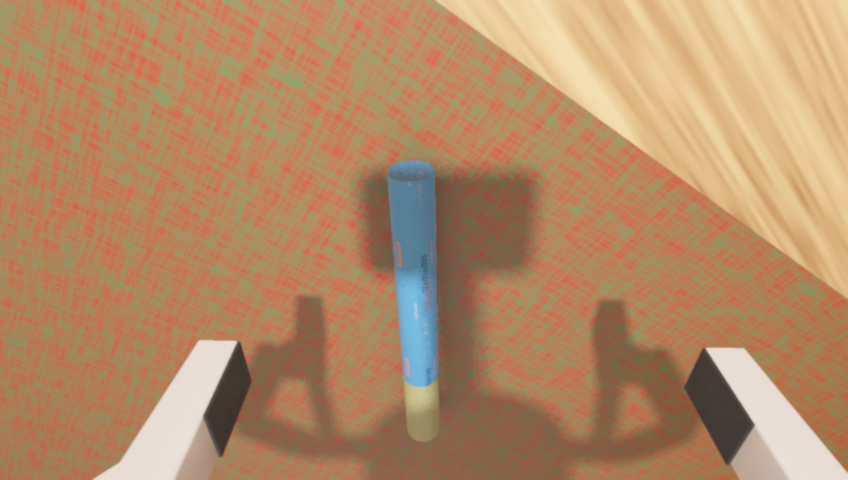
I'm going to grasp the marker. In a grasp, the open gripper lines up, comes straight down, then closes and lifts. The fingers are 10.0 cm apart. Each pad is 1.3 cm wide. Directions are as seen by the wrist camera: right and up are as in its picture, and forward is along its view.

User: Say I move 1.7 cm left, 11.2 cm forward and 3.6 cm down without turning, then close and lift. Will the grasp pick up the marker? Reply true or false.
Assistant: true

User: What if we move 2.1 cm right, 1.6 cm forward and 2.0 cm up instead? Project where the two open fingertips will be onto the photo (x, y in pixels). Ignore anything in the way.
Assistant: (351, 269) and (738, 274)

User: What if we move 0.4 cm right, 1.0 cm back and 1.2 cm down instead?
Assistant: (249, 432) and (743, 439)

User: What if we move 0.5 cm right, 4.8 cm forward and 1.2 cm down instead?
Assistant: (315, 359) and (622, 364)

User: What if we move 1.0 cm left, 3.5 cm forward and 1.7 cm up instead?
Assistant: (255, 274) and (591, 278)
